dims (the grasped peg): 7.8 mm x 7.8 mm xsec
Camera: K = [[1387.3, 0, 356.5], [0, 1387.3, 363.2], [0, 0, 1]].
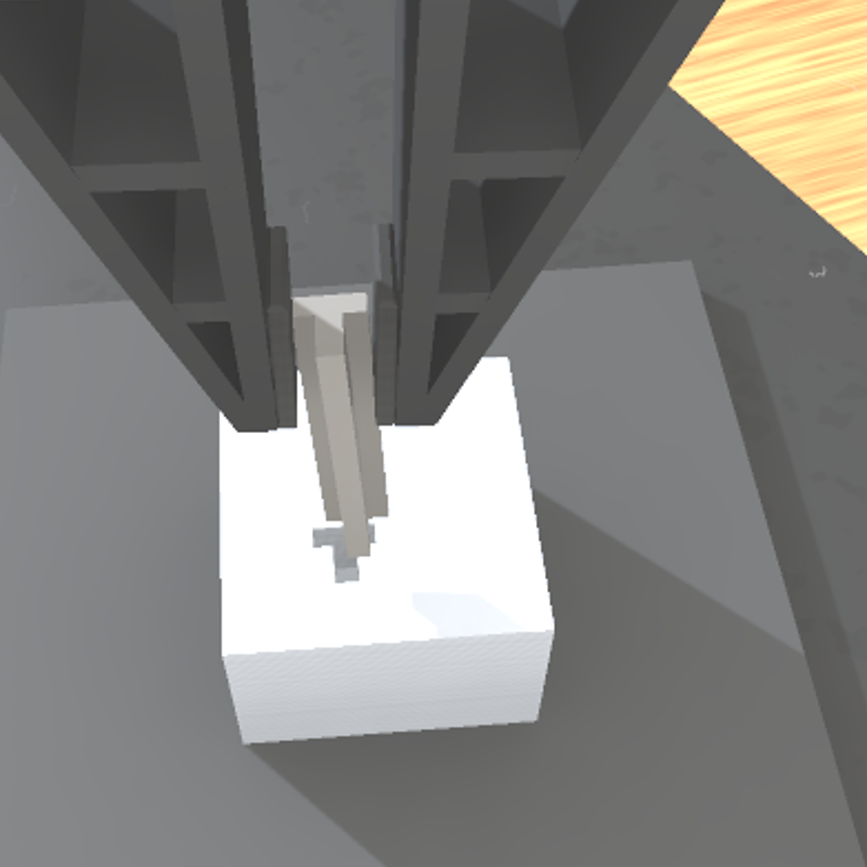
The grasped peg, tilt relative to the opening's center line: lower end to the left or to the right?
Right
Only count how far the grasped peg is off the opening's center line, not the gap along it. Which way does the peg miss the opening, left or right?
right
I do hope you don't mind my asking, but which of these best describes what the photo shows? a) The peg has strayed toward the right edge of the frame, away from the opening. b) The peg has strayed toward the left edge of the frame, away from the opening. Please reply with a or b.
a
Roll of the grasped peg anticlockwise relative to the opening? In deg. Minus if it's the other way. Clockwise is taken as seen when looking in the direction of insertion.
-2
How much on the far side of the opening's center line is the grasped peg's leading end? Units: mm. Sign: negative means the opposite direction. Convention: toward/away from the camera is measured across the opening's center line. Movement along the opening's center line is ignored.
-0.7
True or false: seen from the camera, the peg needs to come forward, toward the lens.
False
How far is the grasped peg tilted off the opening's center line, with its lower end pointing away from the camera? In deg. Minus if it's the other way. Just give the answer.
0
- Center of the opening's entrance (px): [345, 553]
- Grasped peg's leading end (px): [358, 529]
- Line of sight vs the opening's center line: 29 degrees
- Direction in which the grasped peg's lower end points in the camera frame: [0.07, 0.60, 0.79]
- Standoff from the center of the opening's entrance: 7.0 mm
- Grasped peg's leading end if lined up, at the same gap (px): [343, 525]
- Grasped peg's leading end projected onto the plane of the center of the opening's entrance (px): [359, 557]
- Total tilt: 3 degrees
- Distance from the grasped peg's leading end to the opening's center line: 1.8 mm
